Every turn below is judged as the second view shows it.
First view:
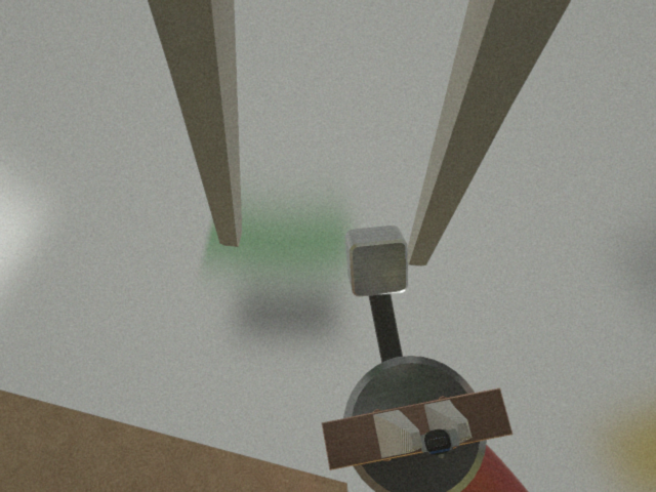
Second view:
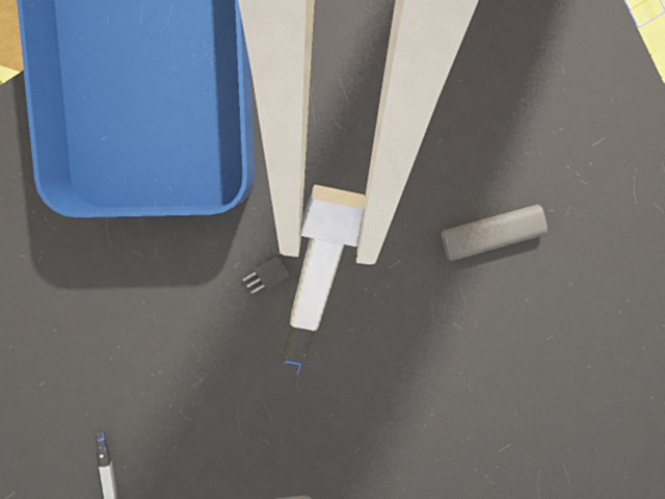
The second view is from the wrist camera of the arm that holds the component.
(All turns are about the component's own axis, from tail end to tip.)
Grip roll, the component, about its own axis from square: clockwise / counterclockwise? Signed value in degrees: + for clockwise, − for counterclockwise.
0
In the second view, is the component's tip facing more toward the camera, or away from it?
Away
